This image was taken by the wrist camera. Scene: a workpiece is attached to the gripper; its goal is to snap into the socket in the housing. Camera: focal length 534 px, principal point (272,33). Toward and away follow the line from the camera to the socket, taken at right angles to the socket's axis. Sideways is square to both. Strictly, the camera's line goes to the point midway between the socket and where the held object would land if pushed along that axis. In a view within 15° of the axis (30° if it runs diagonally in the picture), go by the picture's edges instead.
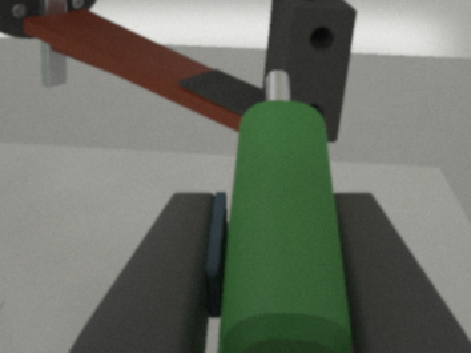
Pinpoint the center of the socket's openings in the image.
(316,78)
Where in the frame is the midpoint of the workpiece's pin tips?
(272,115)
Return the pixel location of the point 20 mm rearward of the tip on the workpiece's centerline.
(271,193)
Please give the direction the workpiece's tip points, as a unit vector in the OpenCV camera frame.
[0.00, -0.53, 0.85]
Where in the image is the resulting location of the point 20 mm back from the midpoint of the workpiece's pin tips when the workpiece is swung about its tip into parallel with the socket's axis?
(294,170)
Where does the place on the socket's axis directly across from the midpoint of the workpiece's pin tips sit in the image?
(335,106)
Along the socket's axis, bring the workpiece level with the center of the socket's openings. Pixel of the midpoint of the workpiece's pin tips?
(260,86)
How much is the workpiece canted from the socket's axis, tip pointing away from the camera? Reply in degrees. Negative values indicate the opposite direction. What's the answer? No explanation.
-7
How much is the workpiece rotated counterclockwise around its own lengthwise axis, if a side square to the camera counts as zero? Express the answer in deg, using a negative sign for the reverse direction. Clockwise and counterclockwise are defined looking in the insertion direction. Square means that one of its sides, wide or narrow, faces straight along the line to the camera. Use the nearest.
-7
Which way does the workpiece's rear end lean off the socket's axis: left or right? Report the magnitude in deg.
15 degrees left
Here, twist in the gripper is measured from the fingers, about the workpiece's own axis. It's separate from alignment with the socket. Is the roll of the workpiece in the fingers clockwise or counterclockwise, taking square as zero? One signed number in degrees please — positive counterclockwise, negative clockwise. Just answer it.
-7
